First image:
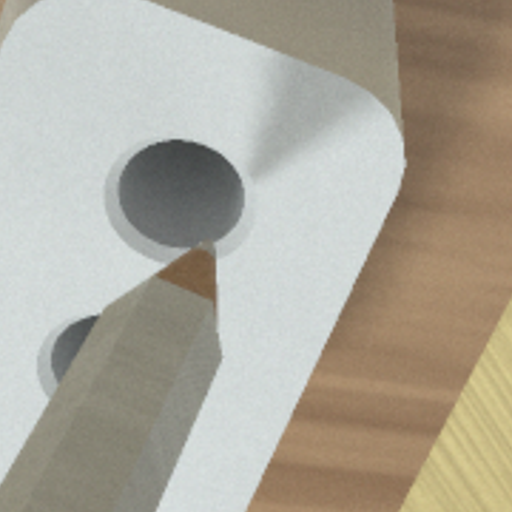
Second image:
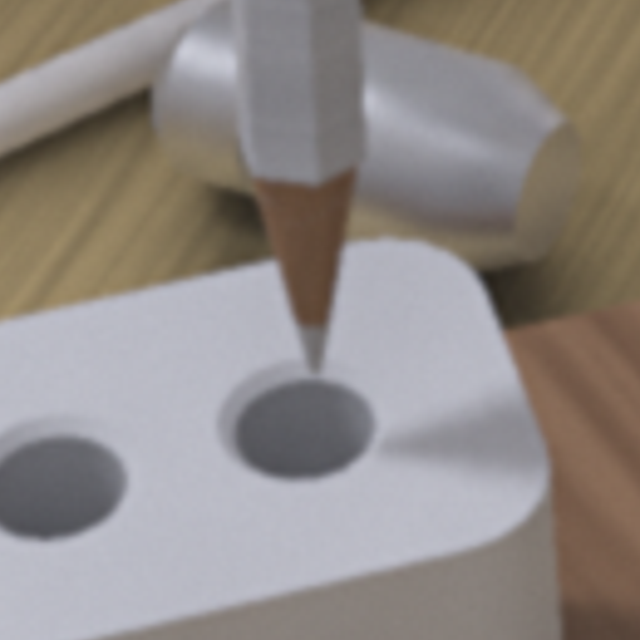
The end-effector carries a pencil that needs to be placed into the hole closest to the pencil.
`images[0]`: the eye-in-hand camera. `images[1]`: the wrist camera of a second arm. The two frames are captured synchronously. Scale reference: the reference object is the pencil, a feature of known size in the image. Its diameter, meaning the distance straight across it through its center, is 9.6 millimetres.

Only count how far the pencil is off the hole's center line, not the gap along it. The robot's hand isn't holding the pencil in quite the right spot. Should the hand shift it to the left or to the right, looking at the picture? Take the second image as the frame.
It should shift it to the left.
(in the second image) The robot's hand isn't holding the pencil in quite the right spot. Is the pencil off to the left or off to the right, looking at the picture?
It's off to the right.
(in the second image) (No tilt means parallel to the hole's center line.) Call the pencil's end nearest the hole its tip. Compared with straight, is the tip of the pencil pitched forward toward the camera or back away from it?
The tip is pitched forward toward the camera.
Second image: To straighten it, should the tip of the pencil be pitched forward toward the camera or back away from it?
The tip should be pitched back away from the camera.
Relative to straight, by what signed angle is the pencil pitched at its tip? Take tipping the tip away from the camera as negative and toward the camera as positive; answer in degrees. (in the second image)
+11°
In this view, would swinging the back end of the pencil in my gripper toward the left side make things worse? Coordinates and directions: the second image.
No
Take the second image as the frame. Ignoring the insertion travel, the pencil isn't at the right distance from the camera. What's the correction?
Move it farther from the camera.
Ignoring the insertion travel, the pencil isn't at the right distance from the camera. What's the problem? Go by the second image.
It's too close to the camera.
